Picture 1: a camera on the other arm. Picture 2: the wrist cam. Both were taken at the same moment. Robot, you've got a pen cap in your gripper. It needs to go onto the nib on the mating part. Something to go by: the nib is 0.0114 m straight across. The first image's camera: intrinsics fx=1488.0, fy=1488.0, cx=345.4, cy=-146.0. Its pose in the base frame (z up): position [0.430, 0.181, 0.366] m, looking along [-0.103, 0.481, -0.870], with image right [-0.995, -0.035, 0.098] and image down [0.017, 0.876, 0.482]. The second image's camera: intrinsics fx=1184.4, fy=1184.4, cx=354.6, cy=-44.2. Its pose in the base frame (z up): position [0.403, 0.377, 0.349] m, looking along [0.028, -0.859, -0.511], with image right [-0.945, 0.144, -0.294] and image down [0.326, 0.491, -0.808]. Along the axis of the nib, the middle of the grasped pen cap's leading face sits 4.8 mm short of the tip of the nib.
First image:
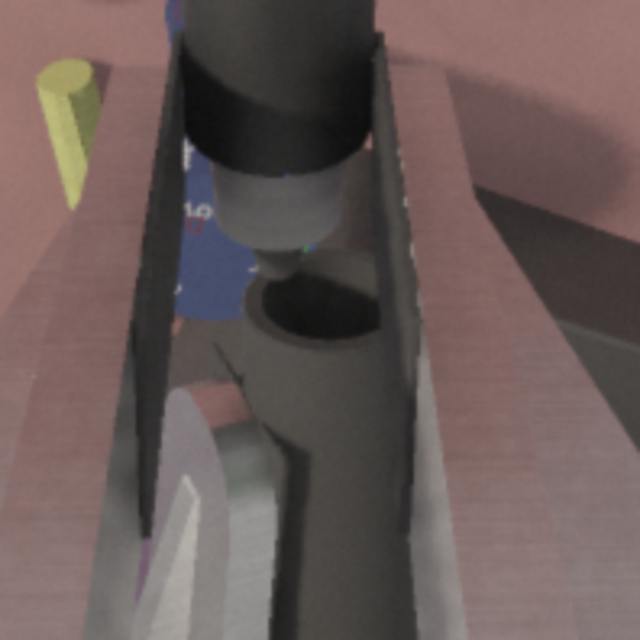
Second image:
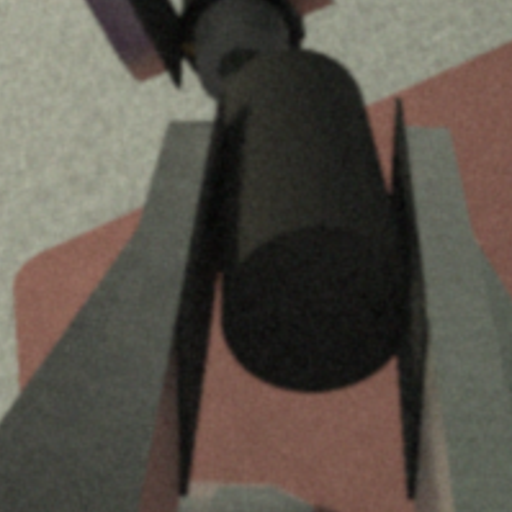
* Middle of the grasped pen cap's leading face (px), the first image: [331, 296]
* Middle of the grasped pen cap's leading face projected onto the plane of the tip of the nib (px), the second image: [290, 92]

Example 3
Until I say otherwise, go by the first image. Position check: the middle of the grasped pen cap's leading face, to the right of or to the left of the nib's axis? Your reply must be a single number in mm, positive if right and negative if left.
4.6

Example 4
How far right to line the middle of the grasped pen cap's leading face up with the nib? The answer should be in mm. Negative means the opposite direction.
-4.6
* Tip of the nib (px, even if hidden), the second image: [243, 91]
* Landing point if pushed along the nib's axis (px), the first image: [332, 249]
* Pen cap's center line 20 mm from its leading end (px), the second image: [305, 211]

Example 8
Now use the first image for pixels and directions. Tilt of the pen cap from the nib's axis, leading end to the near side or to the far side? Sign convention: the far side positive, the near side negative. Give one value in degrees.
3

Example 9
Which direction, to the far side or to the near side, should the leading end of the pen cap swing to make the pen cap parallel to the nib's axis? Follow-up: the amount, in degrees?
3° to the near side
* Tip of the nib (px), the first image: [277, 266]

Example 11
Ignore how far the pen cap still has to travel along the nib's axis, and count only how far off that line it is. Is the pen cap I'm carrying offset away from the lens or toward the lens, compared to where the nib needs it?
It's offset away from the lens.

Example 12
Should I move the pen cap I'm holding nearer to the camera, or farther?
I should move it nearer.
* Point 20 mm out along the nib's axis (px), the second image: [246, 193]
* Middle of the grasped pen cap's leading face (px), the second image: [292, 113]
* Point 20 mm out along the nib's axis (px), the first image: [276, 457]
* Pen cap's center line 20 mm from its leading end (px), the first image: [334, 489]

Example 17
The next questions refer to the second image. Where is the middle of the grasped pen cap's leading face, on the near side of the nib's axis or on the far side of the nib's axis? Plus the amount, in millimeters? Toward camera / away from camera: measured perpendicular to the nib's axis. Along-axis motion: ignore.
0.5 mm to the far side
